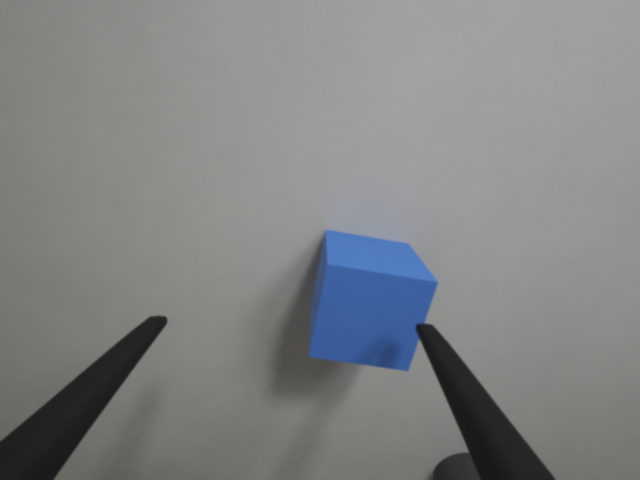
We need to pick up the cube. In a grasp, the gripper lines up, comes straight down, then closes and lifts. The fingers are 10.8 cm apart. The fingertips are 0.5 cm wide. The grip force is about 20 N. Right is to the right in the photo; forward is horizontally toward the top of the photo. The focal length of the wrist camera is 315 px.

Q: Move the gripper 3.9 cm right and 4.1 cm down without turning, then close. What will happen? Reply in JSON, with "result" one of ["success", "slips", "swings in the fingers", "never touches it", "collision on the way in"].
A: {"result": "success"}

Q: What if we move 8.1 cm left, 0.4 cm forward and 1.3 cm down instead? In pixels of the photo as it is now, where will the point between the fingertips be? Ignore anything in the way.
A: (120, 299)

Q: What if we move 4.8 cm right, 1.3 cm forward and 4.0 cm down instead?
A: (387, 260)

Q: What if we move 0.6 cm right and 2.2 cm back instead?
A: (307, 364)

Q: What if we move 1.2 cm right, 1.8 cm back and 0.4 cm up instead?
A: (318, 362)

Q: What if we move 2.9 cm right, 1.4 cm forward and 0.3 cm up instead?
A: (361, 297)

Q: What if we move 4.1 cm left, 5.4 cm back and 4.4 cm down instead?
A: (234, 356)

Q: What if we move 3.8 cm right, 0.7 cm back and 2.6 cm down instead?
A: (370, 305)
